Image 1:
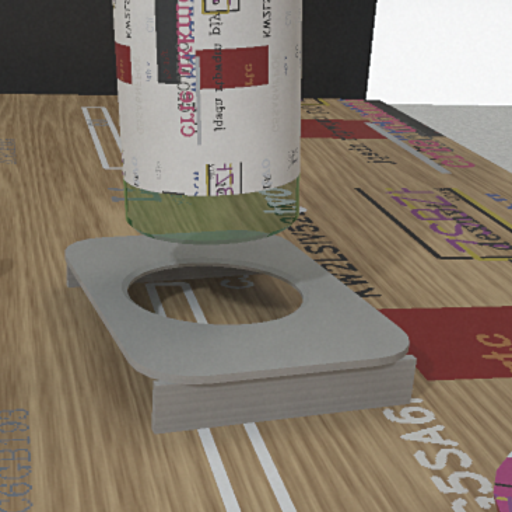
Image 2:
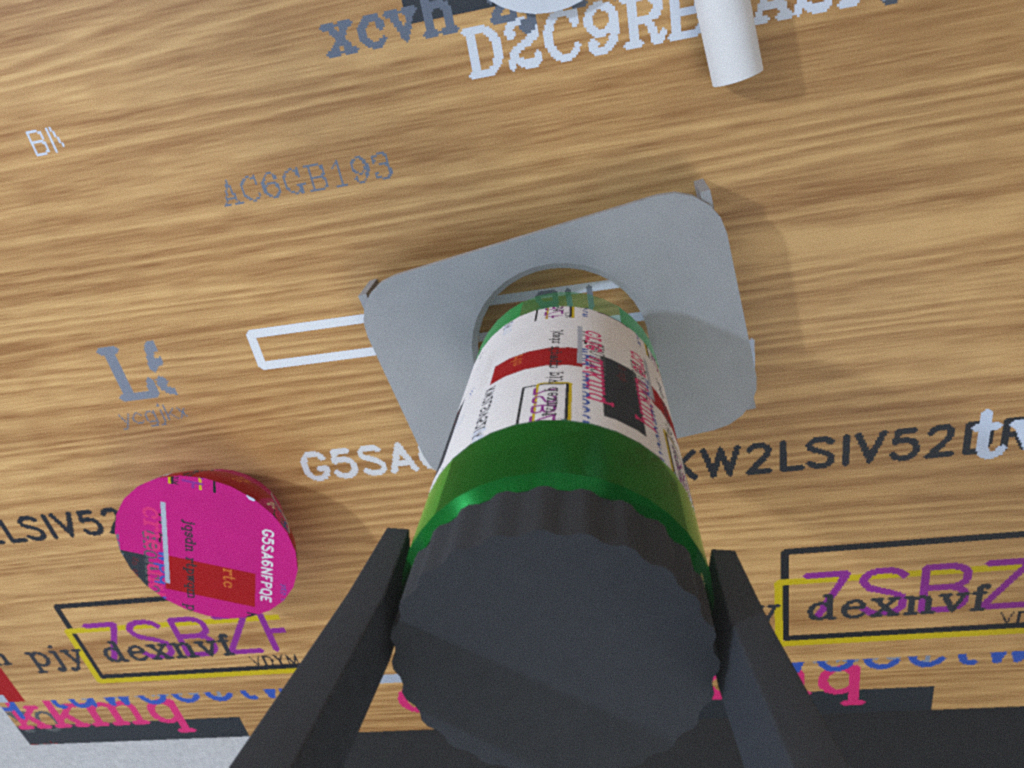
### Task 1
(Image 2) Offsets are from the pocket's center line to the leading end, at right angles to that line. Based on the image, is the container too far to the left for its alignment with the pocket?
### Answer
No
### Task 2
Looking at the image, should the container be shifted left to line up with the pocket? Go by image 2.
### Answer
Yes
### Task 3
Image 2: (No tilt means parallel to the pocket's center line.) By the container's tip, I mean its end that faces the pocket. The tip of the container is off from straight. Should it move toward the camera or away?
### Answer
toward
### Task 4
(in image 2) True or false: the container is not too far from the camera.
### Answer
True
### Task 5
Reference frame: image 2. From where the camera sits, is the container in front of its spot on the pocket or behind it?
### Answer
in front
